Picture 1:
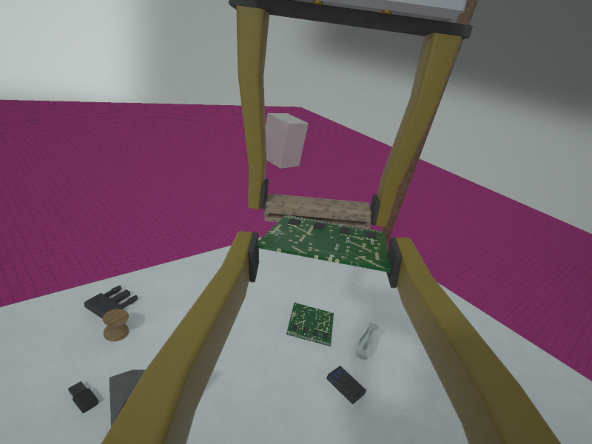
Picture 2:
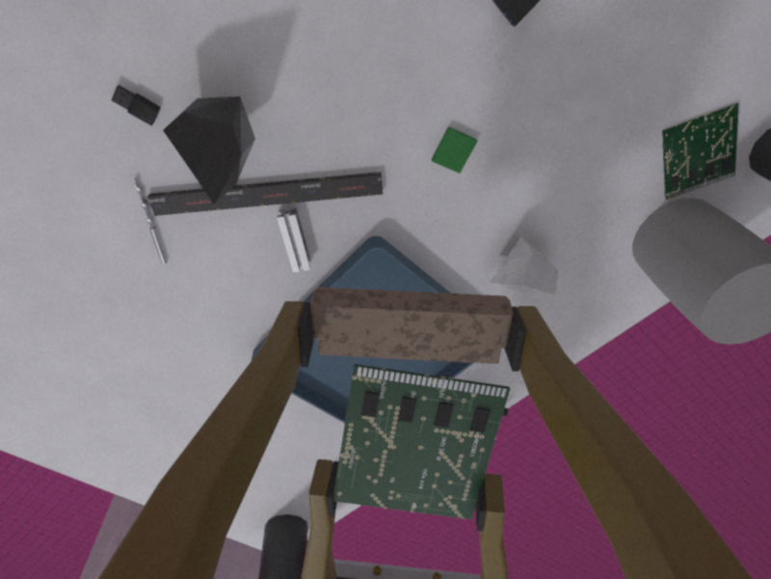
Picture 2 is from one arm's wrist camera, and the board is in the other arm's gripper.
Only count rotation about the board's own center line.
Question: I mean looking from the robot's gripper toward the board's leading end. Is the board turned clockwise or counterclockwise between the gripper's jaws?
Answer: Clockwise
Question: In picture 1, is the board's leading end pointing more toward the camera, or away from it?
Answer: Away
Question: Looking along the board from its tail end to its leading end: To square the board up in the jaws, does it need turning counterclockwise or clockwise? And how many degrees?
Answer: Counterclockwise, 6 degrees
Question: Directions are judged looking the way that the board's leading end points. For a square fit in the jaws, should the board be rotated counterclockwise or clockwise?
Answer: Counterclockwise
